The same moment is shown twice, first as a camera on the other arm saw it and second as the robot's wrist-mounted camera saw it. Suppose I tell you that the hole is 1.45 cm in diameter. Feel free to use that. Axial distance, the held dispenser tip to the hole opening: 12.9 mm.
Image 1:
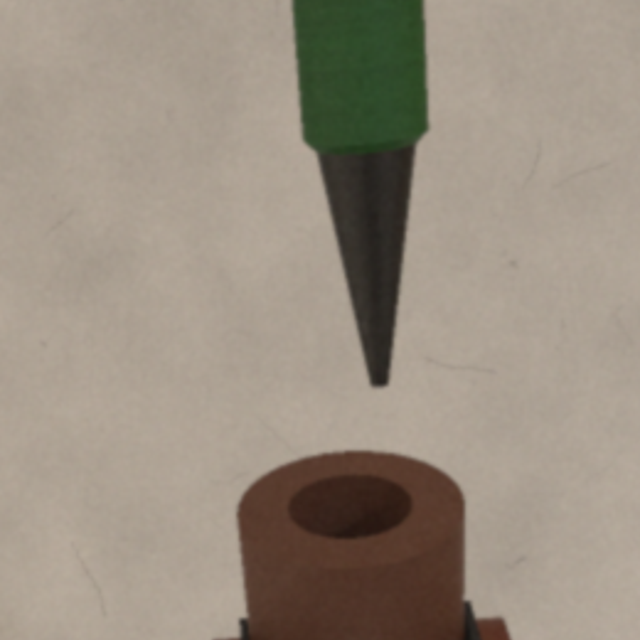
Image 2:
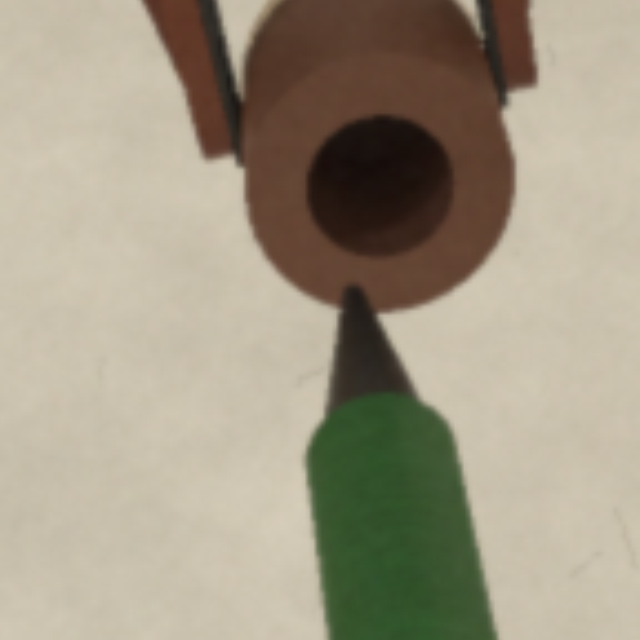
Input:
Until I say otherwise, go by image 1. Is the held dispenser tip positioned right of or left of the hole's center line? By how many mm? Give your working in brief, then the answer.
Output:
Tip at [379, 384], hole at [350, 505]
Gap along the axis ≈ 12.9 mm
Pushed straight in, it lands at [382, 483]
Its miss has a component of 33.3 px right
Scale that way ≈ 8.56 px/mm
Offset = 33.3 / 8.56 = 3.9 mm
=> right, 3.9 mm
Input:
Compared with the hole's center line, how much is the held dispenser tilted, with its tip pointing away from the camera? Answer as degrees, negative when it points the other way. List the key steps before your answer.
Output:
If it were straight, the held dispenser would be seen about 64° from end-on
It's seen about 71° from end-on
Its rear end leans 71 - 64 = 7° away from the camera, so its tip points toward the camera
=> -7
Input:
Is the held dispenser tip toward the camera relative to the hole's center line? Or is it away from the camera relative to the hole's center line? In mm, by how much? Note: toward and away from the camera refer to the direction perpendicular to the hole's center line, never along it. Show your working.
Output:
Image 1: tip at [379, 384], hole at [350, 505]
Image 2: tip at [353, 293], hole at [380, 187]
Let g be the gap along the axis, d the offset away from image 1's camera, and s the offset to the right in image 1
s ≈ 3.9 mm
In image 1 it looks 13.5 mm out along the axis: 0.86 g + 0.51 d - 0.01 s = 13.5
In image 2 it looks 9.1 mm out along the axis: 0.37 g + 0.93 d - 0.03 s = 9.1
Solving: g = 12.9 mm, d = 4.8 mm
=> away, 4.8 mm
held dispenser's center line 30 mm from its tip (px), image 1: [363, 105]
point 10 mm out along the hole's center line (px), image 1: [346, 428]
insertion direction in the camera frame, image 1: [0.08, 0.83, 0.56]
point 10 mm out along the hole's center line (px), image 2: [386, 228]
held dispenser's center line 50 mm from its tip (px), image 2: [409, 623]
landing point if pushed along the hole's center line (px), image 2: [346, 239]
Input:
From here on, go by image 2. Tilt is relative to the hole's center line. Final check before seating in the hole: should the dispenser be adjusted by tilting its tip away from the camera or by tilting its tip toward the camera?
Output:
It should be adjusted by tilting its tip 7° away from the camera.
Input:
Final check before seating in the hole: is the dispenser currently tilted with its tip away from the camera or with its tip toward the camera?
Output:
It is tilted with its tip 7° toward the camera.
